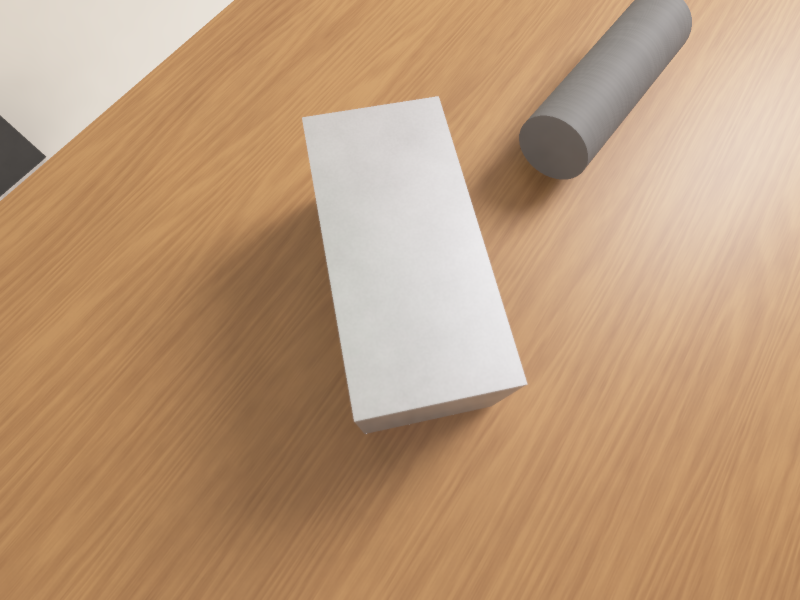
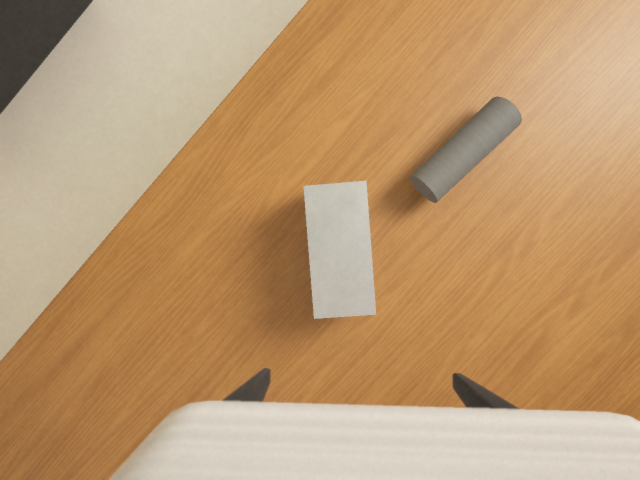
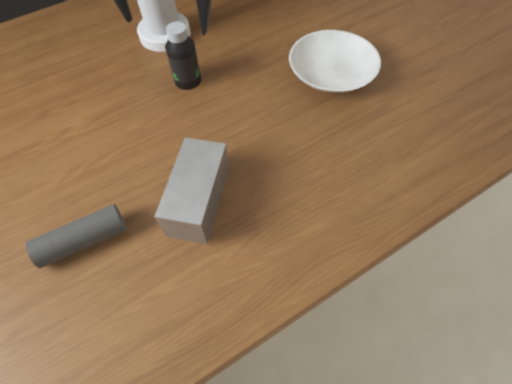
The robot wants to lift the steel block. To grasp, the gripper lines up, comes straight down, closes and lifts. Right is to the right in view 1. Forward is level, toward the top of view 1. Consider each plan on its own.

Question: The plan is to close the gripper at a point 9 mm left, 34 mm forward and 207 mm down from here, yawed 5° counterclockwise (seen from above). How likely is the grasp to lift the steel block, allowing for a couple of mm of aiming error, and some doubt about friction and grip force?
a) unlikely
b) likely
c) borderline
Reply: c

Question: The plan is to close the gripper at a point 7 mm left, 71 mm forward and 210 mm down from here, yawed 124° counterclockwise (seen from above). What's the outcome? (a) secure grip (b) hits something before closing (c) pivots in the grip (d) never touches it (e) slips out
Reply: b
